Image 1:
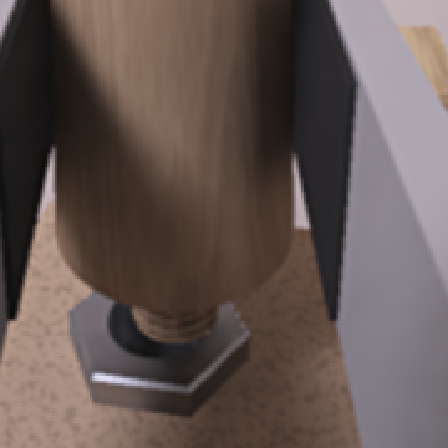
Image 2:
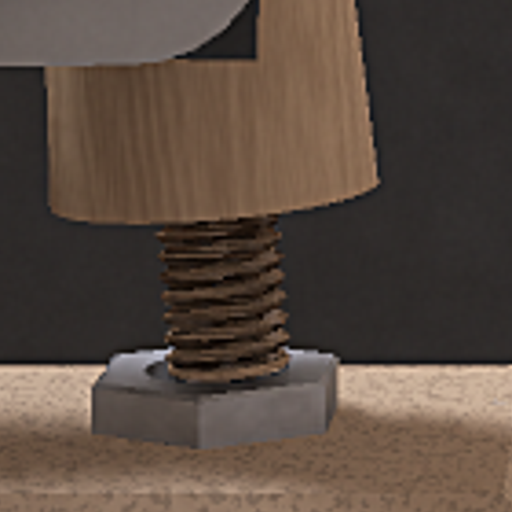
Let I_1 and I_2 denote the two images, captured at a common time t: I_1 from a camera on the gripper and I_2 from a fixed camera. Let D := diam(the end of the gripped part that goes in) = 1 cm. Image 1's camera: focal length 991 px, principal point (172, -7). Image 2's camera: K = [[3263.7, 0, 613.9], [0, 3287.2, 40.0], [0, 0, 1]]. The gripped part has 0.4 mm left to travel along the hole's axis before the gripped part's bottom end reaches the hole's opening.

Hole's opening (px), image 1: (157, 320)
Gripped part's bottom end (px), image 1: (176, 311)
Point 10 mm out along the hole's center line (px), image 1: (156, 251)
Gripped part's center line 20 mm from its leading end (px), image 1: (174, 174)
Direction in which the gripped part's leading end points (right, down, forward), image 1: [0.01, 0.87, 0.50]
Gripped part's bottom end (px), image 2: (229, 368)
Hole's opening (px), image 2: (216, 368)
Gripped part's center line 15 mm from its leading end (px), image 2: (214, 178)
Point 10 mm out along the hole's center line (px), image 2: (214, 242)
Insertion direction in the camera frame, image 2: [0.00, 0.99, 0.12]
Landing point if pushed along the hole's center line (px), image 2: (229, 373)
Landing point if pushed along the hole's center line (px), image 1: (176, 314)
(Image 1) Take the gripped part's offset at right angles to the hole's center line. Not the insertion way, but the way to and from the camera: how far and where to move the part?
0.9 mm closer to the camera
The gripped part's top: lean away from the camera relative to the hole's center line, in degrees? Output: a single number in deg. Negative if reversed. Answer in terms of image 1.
-3
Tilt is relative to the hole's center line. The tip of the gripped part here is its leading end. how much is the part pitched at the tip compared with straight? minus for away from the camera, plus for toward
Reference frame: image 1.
-3°
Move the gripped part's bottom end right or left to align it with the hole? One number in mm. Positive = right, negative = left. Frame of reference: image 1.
-2.2
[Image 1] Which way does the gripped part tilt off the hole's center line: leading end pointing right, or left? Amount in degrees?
0°
